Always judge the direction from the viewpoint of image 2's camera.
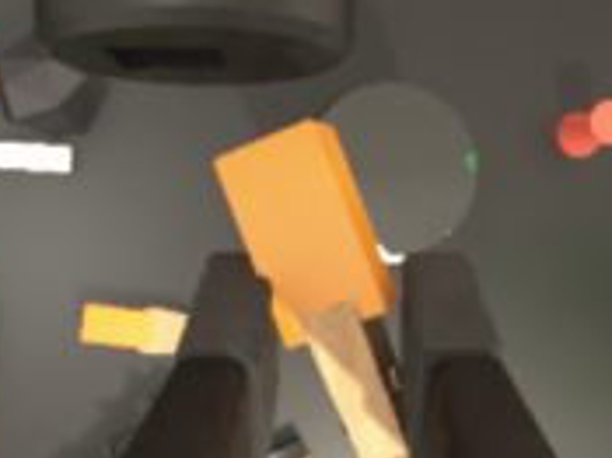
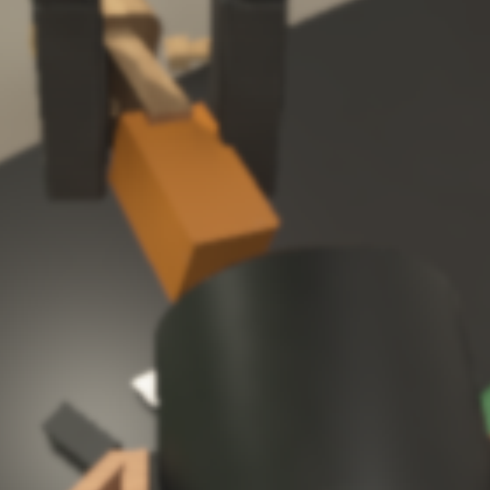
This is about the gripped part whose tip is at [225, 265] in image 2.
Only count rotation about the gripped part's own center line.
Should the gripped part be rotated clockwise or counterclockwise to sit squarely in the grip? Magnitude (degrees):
Counterclockwise, 10.9 deg
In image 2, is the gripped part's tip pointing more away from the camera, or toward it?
Toward
